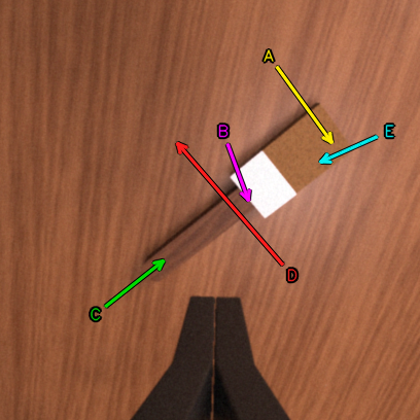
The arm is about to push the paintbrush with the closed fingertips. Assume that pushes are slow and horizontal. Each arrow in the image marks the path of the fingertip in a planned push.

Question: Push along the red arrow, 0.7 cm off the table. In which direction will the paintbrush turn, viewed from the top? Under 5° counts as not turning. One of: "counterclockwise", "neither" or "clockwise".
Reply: clockwise
